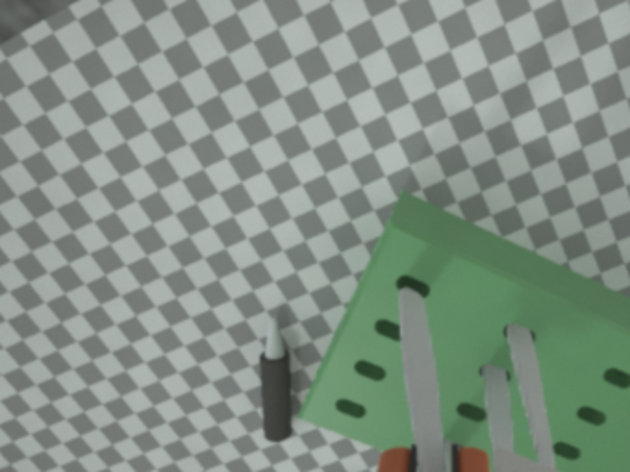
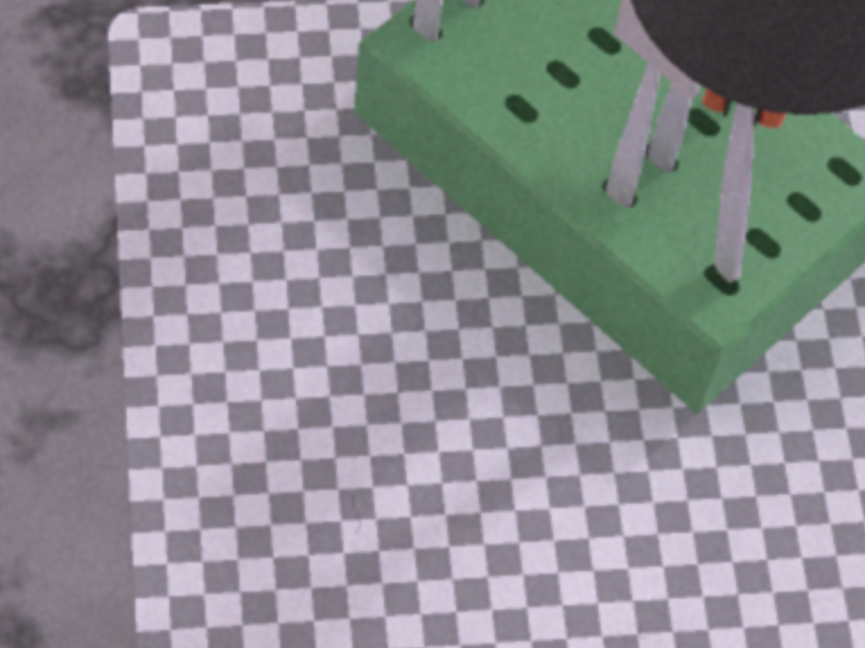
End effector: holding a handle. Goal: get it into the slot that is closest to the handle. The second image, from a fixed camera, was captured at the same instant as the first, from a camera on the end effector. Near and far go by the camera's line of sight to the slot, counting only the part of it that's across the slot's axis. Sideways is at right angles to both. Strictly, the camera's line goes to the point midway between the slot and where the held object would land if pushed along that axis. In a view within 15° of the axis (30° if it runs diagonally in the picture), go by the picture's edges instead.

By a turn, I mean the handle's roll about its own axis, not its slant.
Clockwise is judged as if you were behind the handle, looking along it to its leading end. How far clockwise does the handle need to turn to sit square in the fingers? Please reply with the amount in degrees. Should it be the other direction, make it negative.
-31
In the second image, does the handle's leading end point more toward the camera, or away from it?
away
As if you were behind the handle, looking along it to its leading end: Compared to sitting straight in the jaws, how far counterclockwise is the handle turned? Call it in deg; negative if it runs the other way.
-31
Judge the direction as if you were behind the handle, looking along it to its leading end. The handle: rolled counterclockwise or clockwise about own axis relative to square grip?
clockwise
